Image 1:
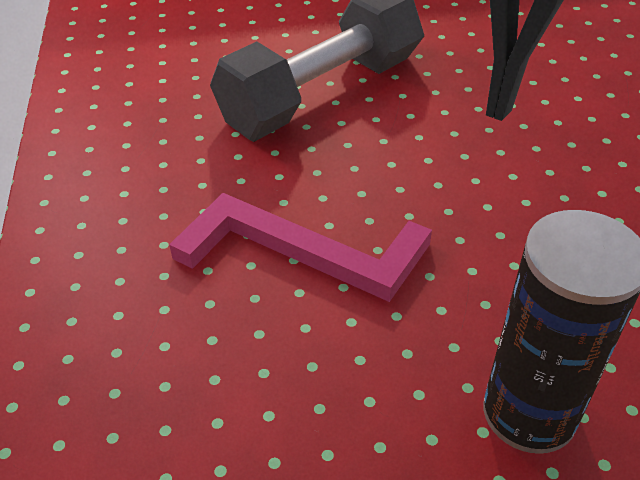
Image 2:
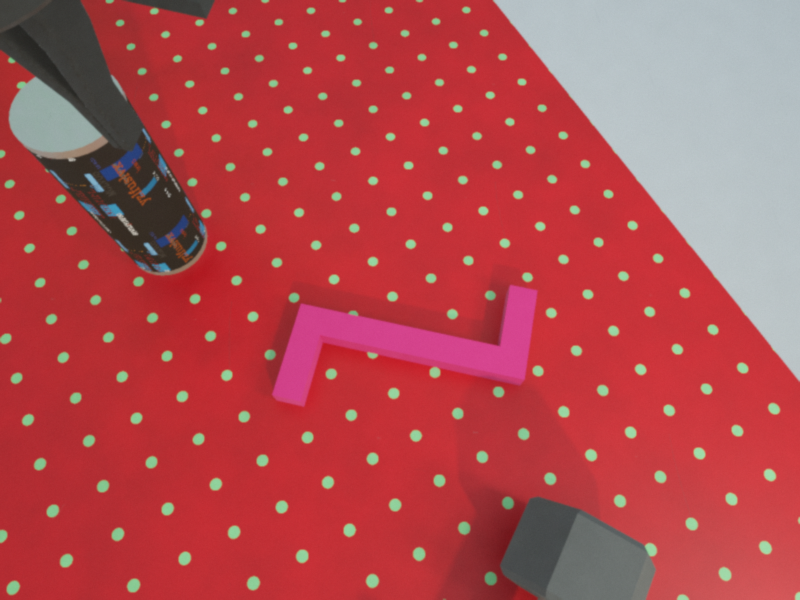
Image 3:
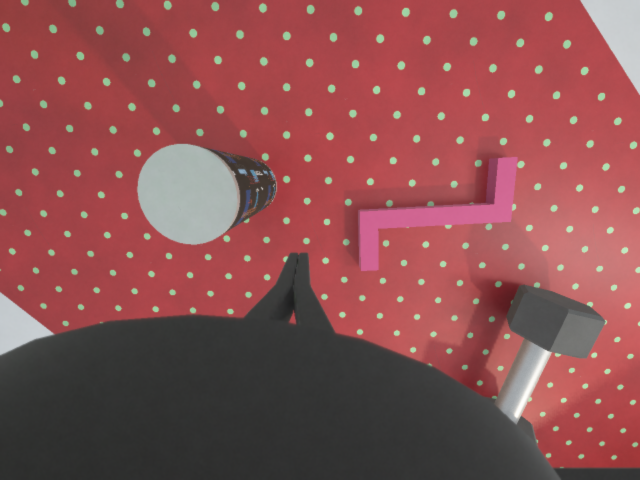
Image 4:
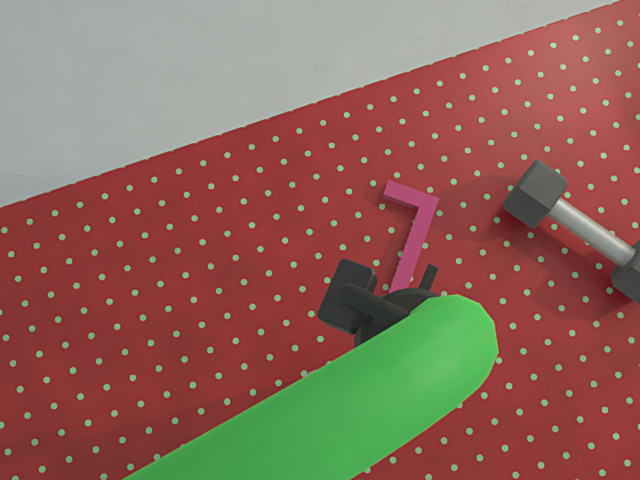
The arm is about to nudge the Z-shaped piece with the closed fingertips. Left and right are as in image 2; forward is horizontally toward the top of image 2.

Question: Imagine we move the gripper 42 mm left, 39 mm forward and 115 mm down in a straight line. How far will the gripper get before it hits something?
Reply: About 75 mm
